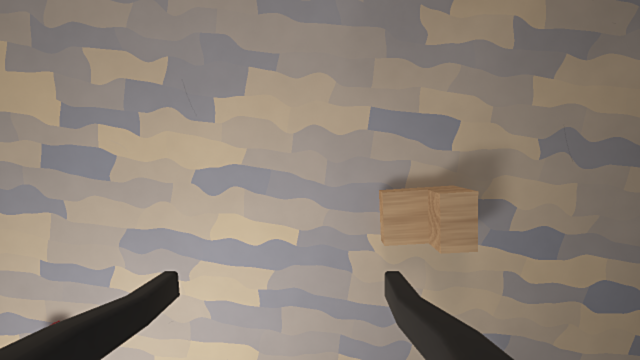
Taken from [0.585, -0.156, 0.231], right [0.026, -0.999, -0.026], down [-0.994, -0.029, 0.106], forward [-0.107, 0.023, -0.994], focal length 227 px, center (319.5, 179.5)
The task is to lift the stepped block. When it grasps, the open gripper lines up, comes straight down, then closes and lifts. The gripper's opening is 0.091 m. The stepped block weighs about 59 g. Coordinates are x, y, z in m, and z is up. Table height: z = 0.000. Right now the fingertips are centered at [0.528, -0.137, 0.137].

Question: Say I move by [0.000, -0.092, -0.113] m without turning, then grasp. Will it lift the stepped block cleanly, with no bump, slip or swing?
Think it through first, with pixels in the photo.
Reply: Open fingertips: [354, 220] and [453, 219]
Their height above the table: 0.024 m
Way in: a finger hits the stepped block at [463, 217].
Answer: No

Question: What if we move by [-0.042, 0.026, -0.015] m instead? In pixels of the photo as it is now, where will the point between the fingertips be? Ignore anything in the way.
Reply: [237, 341]

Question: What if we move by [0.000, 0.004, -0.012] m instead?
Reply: [276, 270]

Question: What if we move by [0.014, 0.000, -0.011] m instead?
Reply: [285, 243]

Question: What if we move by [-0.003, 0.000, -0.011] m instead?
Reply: [284, 277]

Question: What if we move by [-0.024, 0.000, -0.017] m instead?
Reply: [285, 309]

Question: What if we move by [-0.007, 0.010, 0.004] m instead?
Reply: [255, 303]

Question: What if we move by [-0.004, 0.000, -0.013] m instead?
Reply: [285, 277]
